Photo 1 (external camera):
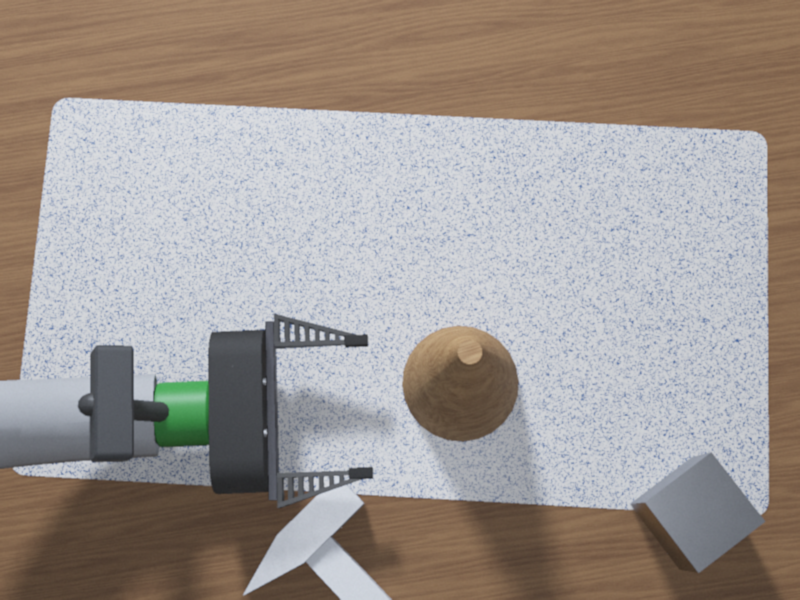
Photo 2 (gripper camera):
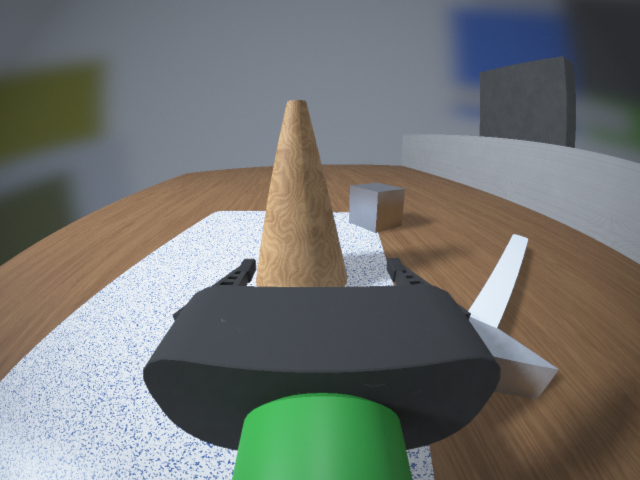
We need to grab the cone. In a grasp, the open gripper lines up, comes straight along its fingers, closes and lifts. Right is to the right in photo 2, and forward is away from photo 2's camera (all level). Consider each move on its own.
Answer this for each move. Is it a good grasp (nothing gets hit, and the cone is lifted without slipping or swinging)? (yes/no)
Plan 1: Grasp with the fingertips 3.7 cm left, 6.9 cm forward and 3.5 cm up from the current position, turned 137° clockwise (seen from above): no
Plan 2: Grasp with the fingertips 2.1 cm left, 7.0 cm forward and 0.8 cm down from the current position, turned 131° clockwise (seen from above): yes
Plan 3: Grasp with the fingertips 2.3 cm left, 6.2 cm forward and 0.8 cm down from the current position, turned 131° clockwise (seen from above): yes
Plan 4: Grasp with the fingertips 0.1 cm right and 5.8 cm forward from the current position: no
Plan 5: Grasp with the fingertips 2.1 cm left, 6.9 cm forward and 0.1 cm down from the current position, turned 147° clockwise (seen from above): yes
